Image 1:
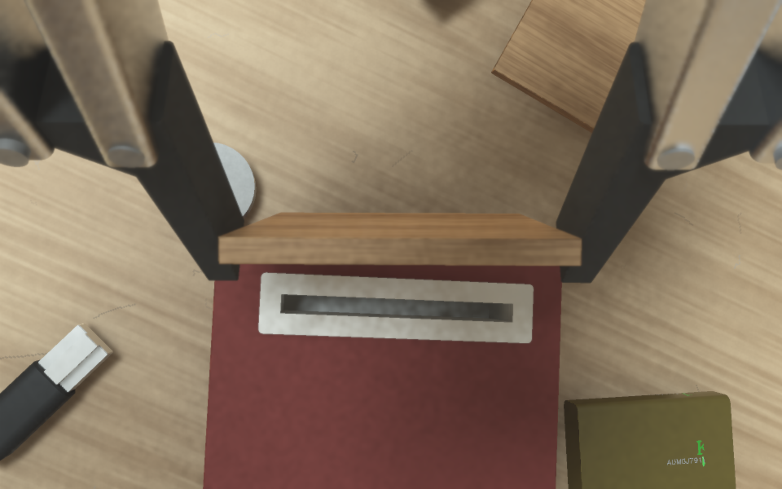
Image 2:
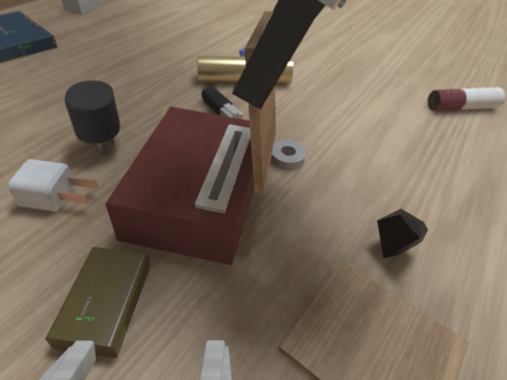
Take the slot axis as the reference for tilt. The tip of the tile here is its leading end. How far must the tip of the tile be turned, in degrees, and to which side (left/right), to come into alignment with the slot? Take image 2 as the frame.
7.9 degrees, left
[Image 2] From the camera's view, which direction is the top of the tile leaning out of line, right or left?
Left
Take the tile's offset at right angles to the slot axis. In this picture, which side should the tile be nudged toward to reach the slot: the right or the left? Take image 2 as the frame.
It should be nudged toward the left.
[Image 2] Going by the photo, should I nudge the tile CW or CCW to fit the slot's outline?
Nudge it 2.6° CW.
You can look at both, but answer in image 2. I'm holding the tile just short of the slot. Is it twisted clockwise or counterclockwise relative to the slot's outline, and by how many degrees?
Counterclockwise, 2.6 degrees.
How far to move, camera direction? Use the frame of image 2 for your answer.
2.1 mm away from the camera.
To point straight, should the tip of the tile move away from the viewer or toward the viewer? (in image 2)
away
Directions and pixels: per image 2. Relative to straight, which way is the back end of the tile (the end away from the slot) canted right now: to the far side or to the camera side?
Far side
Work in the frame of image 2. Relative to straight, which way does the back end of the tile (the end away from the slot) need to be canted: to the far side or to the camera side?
Camera side
